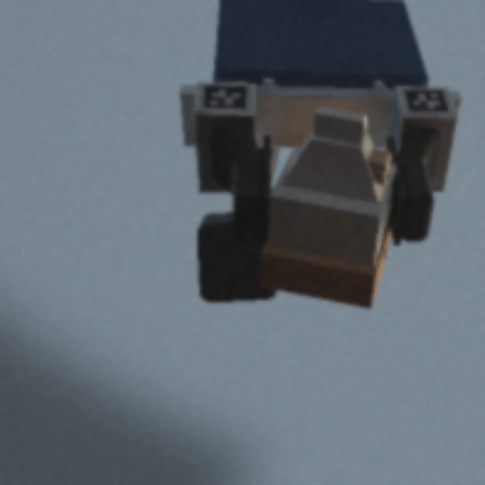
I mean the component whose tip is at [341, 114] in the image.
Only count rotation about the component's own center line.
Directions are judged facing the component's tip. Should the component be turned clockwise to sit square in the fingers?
no

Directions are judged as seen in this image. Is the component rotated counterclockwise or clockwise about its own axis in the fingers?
clockwise

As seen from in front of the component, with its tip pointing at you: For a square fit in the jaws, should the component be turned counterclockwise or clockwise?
counterclockwise

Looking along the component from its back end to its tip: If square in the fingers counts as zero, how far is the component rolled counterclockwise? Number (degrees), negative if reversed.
17
